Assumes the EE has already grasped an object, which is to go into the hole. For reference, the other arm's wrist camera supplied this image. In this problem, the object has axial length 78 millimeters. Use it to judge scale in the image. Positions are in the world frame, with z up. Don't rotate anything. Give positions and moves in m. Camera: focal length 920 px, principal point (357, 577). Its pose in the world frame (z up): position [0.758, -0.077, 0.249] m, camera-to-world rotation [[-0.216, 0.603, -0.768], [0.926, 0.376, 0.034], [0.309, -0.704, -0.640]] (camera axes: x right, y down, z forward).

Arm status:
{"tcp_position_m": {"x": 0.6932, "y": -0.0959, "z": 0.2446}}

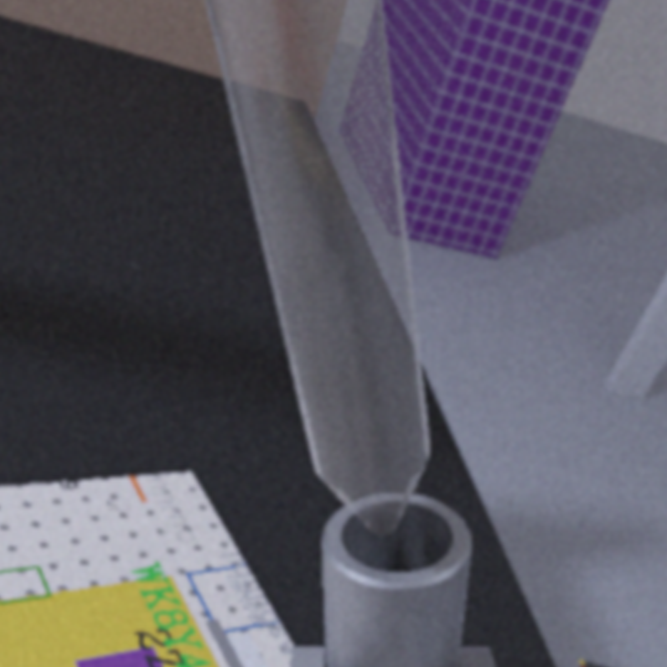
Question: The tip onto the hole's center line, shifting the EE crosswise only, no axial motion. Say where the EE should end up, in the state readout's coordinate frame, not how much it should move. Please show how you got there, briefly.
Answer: Now at {"x": 0.6932, "y": -0.0959, "z": 0.2446}
Move by {"x": 0.0003, "y": 0.0014, "z": 0.0004}
x: 0.6932 + 0.0003 = 0.6935
y: -0.0959 + 0.0014 = -0.0945
z: 0.2446 + 0.0004 = 0.2450
So: {"x": 0.6935, "y": -0.0945, "z": 0.2450}
